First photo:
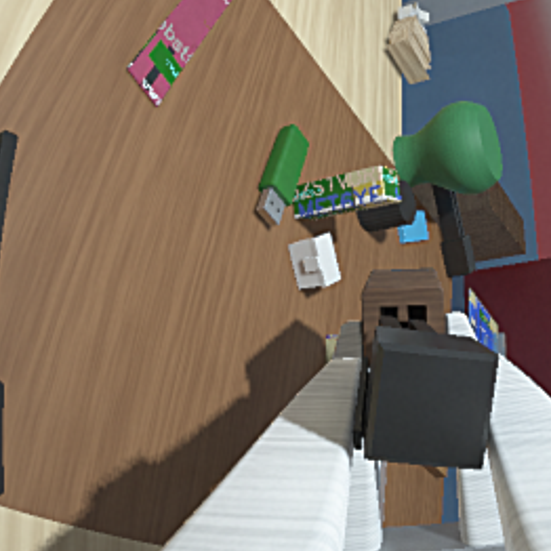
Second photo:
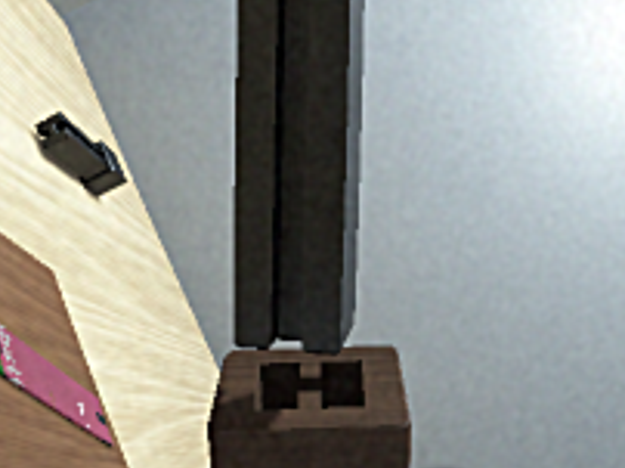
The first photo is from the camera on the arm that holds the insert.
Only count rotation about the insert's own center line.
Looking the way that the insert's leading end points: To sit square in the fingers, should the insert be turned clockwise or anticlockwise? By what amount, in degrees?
9° anticlockwise

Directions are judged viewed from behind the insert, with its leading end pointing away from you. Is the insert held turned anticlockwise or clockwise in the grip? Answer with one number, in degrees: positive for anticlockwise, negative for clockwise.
-9

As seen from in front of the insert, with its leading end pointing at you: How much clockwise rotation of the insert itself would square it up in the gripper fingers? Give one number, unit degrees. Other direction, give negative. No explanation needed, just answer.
9
